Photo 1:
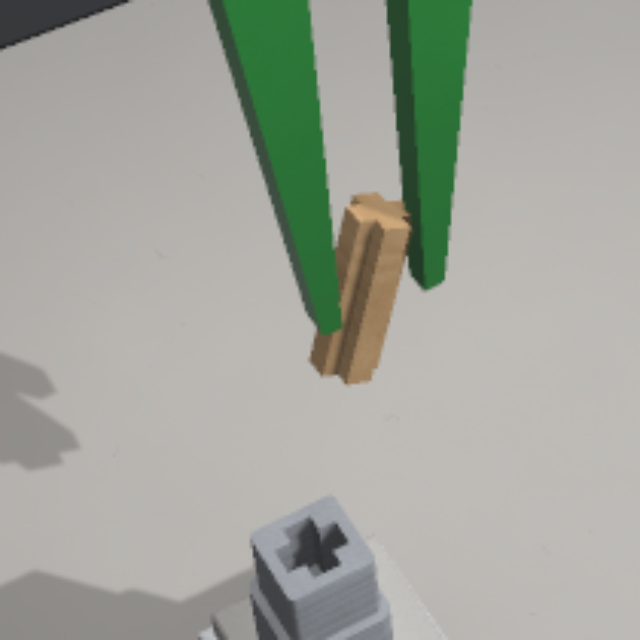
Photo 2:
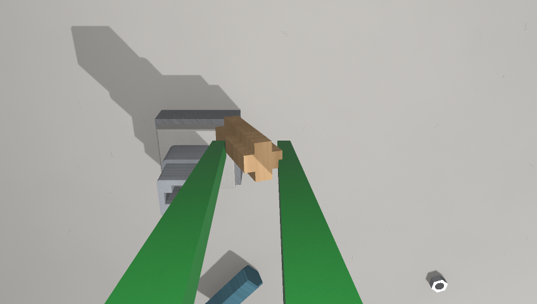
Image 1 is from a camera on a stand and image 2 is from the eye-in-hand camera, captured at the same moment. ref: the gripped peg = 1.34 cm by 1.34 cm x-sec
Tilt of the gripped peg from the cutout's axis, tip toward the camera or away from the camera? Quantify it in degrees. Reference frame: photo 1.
toward, 14 degrees
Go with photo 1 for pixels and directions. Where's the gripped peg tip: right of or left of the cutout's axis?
right
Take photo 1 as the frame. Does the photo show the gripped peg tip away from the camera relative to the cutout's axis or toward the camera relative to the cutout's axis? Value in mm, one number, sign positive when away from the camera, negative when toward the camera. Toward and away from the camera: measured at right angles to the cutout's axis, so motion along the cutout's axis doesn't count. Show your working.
Photo 1: tip at (343, 364), cutout at (312, 546)
Photo 2: tip at (231, 132), cutout at (179, 198)
Let g be the gap along the axis, d the offset away from photo 1's camera, and s the offset to the right in photo 1
s ≈ 10.9 mm
In photo 1 it looks 36.2 mm out along the axis: 0.59 g + 0.81 d - 0.02 s = 36.2
In photo 2 it looks -32.2 mm out along the axis: 0.55 g - 0.84 d - 0.02 s = -32.2
Solving: g = 5.0 mm, d = 41.3 mm
So: 41.3
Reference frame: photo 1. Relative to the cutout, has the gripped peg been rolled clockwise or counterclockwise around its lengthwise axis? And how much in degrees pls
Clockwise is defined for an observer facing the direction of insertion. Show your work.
Across its tip, its midline runs from (315, 369) to (370, 360)
Matched to the cutout, that would run from (315, 369) to (370, 360)
So it's rolled about 0°
So: 0 degrees
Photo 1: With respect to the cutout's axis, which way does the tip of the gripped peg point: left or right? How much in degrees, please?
left, 17 degrees
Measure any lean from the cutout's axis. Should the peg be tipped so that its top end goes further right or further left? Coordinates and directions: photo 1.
left
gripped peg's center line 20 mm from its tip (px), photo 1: (362, 285)
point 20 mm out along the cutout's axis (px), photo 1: (303, 484)
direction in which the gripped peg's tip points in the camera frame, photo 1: [-0.23, 0.85, 0.47]
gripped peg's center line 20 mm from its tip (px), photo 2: (246, 146)
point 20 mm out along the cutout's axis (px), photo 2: (169, 223)
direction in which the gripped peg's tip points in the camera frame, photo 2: [-0.36, -0.30, 0.88]
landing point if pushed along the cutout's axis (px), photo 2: (232, 127)
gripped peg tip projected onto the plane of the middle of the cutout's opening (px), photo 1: (345, 379)
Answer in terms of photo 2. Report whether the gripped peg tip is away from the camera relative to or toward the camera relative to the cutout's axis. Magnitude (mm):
toward, 41.1 mm
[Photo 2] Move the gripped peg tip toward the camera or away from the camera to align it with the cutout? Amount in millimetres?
away, 41.1 mm
